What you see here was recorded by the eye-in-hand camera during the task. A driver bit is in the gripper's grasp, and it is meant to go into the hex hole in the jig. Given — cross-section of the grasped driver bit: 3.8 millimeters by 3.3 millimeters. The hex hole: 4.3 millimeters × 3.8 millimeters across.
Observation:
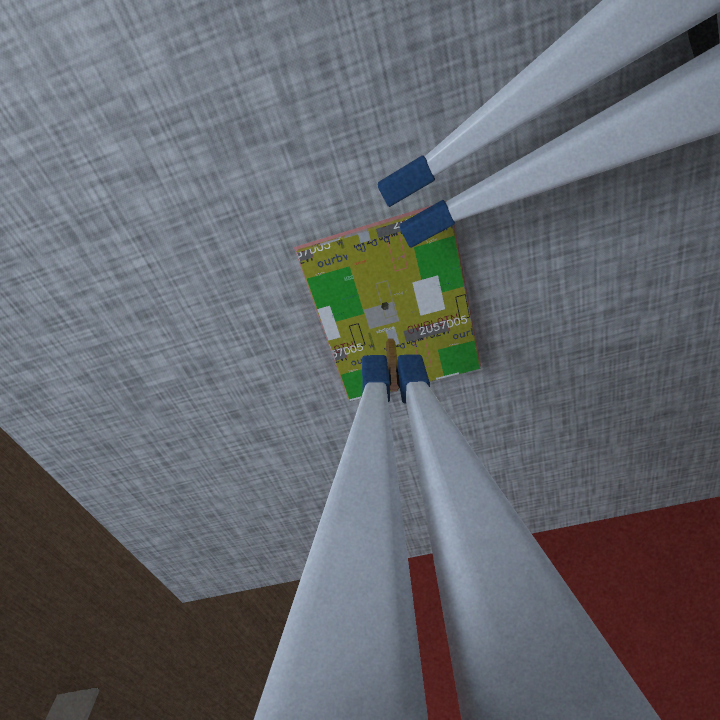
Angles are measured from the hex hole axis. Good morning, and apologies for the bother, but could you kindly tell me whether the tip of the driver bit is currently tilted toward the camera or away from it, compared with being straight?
Toward
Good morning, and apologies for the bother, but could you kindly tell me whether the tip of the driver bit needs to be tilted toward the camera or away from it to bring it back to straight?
Away
